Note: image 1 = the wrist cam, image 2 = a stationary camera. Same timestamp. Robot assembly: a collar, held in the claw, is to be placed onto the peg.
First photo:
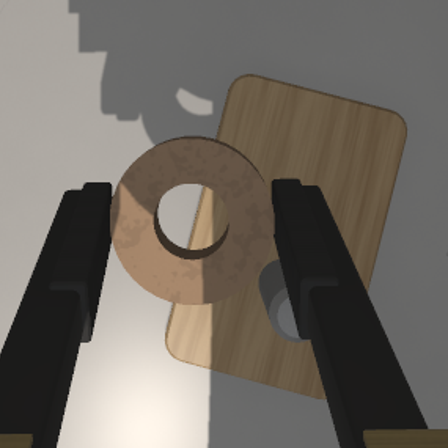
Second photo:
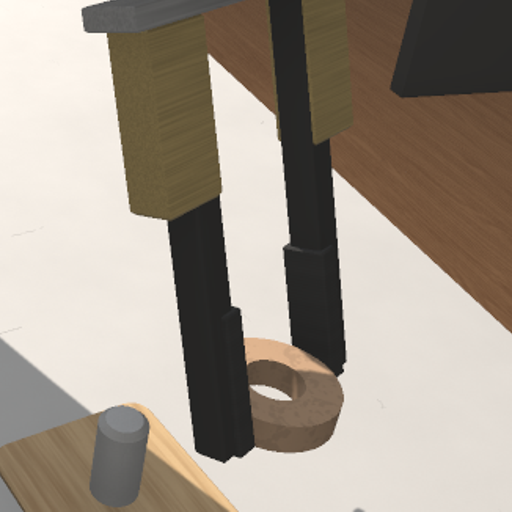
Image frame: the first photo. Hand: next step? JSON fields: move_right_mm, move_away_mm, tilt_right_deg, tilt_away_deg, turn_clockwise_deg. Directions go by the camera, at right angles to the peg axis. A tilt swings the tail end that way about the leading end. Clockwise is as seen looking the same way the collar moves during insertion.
{"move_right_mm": 17.8, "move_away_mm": 36.7, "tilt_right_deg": 4, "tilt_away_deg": 1, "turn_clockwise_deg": 0}
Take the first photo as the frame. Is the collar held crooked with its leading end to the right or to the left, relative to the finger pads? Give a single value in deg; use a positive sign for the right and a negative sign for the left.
4
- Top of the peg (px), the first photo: [298, 316]
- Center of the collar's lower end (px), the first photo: [193, 213]
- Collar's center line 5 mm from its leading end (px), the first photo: [192, 217]
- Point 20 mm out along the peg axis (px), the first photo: [313, 347]
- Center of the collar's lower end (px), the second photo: [267, 405]
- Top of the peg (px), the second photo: [124, 418]
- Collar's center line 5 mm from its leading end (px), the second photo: [271, 391]
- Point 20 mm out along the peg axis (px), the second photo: [132, 365]
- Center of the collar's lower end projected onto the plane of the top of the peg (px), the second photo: [261, 430]
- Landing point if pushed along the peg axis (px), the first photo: [193, 206]
